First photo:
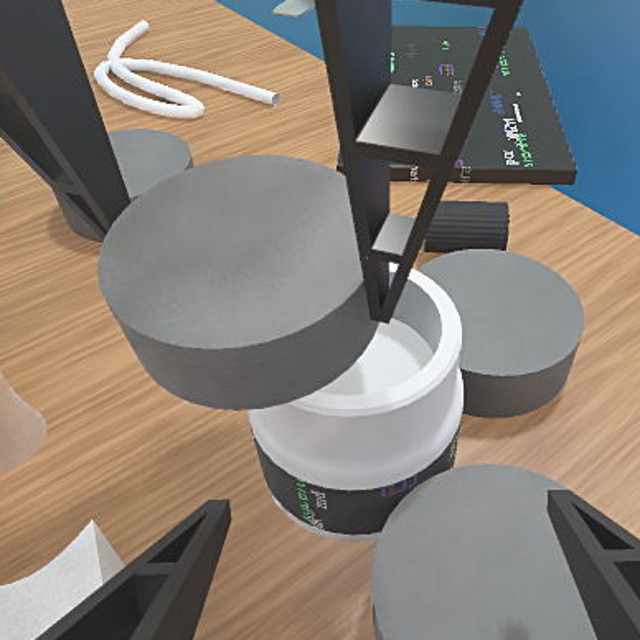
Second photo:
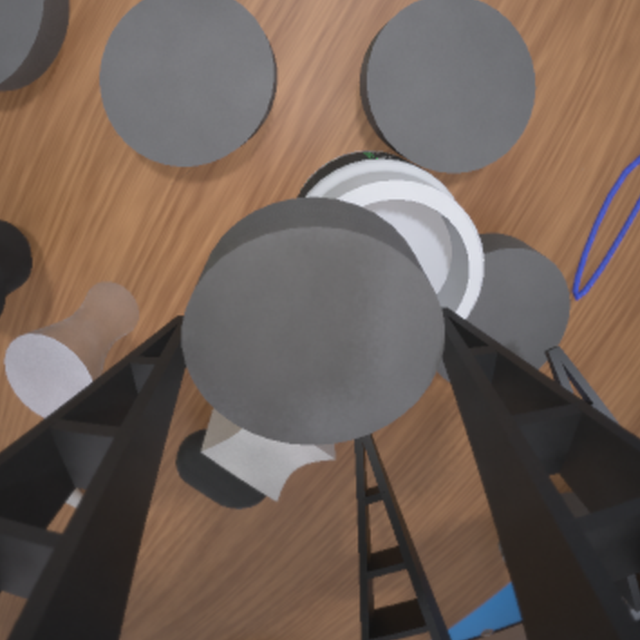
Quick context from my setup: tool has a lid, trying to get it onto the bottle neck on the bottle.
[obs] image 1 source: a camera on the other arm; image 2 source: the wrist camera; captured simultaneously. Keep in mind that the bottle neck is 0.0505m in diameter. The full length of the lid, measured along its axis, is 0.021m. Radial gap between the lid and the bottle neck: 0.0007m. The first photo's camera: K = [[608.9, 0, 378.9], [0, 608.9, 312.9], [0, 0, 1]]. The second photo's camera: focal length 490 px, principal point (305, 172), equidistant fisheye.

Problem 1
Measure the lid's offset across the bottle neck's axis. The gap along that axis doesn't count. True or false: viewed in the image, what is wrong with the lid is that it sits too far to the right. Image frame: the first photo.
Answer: False
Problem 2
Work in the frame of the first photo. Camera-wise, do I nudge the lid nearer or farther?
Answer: nearer
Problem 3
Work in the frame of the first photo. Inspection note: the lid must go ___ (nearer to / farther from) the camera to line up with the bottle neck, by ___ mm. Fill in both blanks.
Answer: Nearer to, 6 mm
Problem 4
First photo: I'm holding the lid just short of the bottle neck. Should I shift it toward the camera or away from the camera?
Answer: I should shift it toward the camera.
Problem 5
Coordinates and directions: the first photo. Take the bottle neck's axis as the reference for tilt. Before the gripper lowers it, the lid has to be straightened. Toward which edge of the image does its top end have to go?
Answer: Right
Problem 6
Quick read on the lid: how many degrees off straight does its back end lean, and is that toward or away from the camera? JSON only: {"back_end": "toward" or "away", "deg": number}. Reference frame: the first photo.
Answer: {"back_end": "toward", "deg": 5}
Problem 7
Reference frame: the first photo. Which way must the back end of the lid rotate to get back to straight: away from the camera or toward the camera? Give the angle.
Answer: Away from the camera, 5°
